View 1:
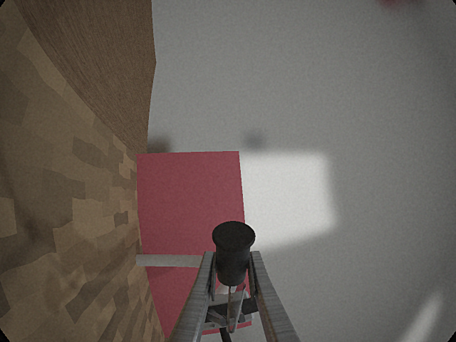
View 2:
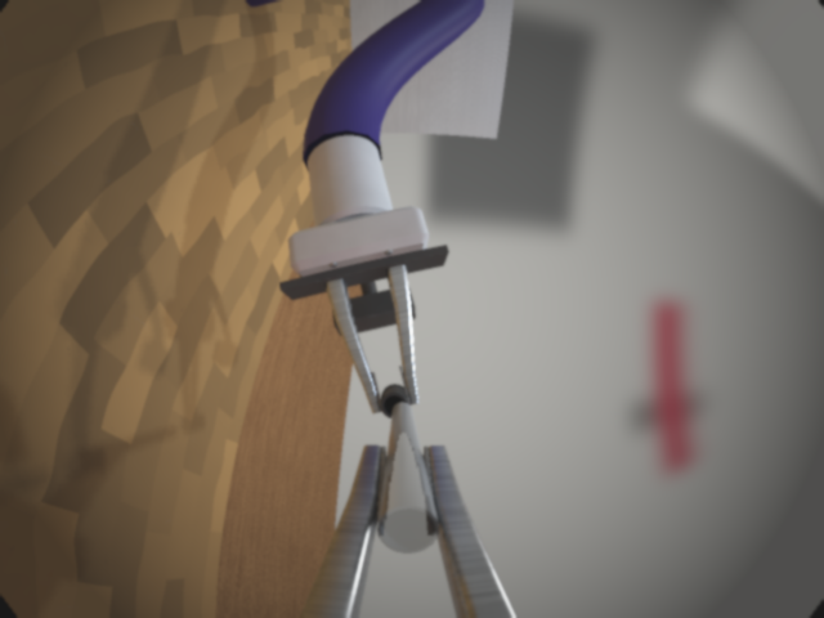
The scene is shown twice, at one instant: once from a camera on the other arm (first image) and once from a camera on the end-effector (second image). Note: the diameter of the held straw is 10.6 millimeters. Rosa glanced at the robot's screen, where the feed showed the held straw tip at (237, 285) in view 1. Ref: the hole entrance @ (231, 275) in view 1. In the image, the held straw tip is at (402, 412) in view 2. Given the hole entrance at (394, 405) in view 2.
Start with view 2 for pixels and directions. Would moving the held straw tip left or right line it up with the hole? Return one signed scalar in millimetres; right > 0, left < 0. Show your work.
Tip at (402, 412), hole at (394, 405)
Gap along the axis ≈ 15.3 mm
Pushed straight in, it lands at (402, 407)
Its miss has a component of 8.1 px right
Scale that way ≈ 1.77 px/mm
Offset = 8.1 / 1.77 = 4.6 mm
Answer: -4.6

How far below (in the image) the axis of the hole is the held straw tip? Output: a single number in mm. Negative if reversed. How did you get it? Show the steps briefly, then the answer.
Tip at (402, 412), hole at (394, 405)
Gap along the axis ≈ 15.3 mm
Pushed straight in, it lands at (402, 407)
Its miss has a component of 1.5 px down in the image
Scale that way ≈ 1.72 px/mm
Offset = 1.5 / 1.72 = 0.9 mm
Answer: 0.9

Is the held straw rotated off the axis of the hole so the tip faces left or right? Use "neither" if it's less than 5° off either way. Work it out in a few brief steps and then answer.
Tip at (402, 412)
50 mm back along its center line: (403, 437)
If it were straight, that would be at (403, 437)
The difference has a component of 0.0 px right
At about 2.77 px/mm, that's 0.0 / 2.77 = 0.0 mm
Its rear end leans asin(0.0 / 50) = 0° that way
Answer: neither

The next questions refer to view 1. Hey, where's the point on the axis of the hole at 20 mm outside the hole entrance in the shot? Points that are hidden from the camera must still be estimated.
(230, 290)

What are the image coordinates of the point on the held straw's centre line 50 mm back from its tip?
(233, 311)

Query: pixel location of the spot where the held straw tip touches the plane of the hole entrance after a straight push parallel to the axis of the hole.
(238, 272)

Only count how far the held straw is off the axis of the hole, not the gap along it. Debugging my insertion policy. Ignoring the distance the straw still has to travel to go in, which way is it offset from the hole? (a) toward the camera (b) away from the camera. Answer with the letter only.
b

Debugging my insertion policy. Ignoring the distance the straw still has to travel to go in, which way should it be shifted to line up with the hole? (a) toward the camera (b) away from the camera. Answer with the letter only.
a
